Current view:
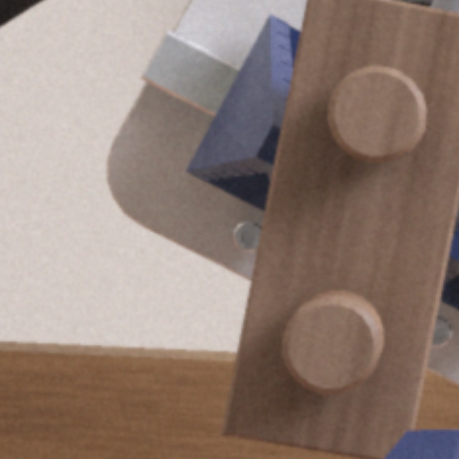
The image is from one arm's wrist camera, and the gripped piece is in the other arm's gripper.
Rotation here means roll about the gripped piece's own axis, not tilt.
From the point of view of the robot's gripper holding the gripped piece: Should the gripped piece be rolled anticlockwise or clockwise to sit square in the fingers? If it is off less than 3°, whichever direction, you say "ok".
Anticlockwise
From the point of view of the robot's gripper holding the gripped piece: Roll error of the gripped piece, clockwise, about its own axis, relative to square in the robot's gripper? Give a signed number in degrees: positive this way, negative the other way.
17
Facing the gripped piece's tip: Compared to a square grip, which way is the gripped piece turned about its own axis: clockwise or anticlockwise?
Anticlockwise
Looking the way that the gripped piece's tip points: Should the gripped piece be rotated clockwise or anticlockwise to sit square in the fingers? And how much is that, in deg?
Anticlockwise, 17°
